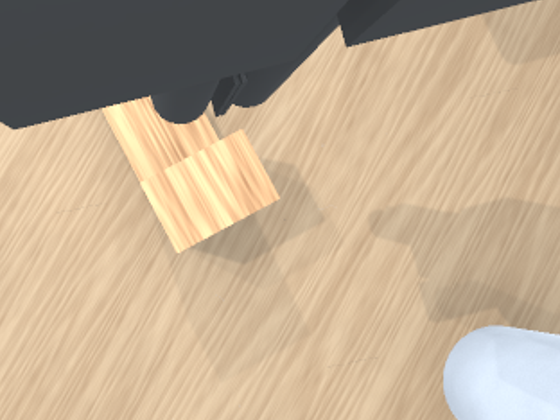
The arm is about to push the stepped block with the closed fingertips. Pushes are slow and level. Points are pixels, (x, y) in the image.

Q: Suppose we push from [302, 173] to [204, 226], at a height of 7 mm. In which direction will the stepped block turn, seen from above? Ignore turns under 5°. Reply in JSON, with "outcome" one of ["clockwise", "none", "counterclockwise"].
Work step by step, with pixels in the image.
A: In the image, it goes mostly left.
The center of mass is at [191, 176].
The push's line passes below the center of mass.
Pushing left, below the center of mass, turns it clockwise.
Answer: {"outcome": "clockwise"}
